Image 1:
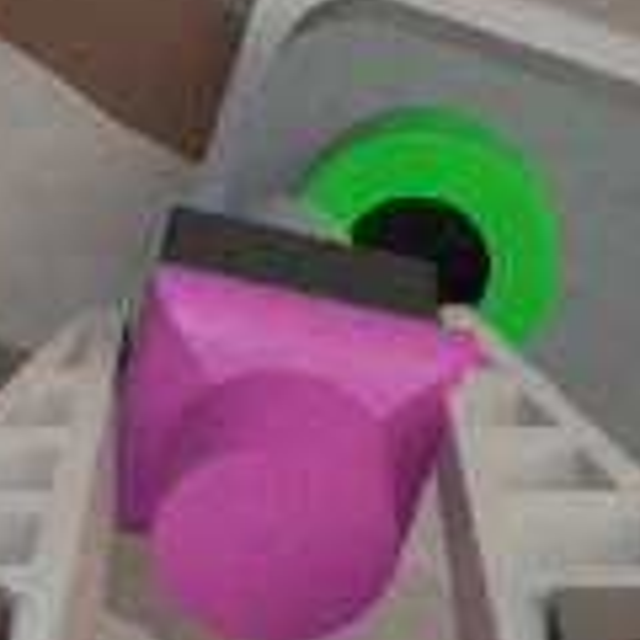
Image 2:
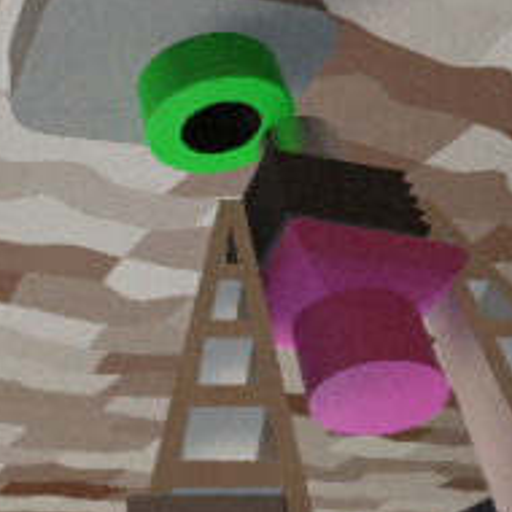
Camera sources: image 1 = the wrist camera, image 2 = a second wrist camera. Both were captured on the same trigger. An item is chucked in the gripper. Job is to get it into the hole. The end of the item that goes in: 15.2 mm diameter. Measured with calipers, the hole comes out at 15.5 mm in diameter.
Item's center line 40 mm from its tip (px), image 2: (364, 356)
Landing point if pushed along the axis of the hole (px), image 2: (290, 126)
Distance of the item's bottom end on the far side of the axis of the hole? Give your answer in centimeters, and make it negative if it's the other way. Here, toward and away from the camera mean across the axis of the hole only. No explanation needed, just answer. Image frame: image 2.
0.58
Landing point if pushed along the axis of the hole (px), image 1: (285, 248)
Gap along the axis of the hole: 0.40 cm
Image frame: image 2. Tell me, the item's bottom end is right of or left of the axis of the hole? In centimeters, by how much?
Right, 1.22 cm
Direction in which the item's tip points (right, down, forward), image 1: [0.03, -0.44, 0.90]
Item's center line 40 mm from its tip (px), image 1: (275, 501)
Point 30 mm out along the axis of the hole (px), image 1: (403, 393)
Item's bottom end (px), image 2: (296, 144)
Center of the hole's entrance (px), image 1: (414, 266)
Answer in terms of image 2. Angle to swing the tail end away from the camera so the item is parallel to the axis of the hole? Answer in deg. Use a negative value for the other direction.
8
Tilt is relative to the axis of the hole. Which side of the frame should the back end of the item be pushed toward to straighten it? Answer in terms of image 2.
Right
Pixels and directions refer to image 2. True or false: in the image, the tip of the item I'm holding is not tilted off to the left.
True
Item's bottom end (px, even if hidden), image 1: (280, 261)
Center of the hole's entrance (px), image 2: (221, 128)
